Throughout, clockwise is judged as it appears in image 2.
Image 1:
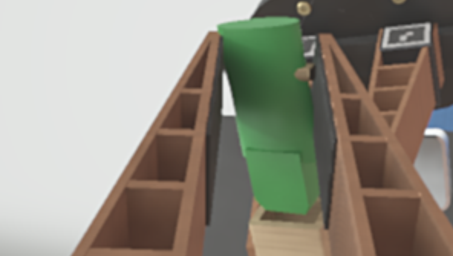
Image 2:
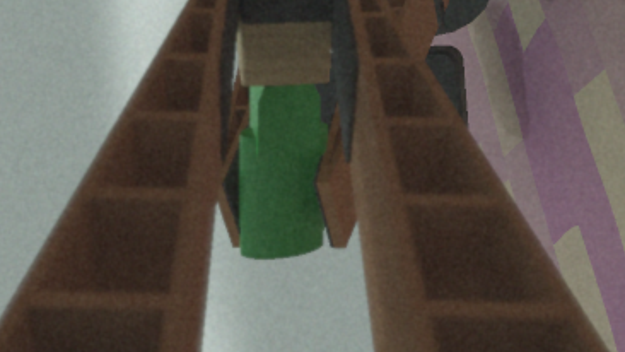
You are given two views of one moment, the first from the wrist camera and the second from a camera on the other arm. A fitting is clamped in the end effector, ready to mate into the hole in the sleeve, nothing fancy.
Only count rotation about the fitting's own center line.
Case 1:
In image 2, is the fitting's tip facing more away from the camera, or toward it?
toward
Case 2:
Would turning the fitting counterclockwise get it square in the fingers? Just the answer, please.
no
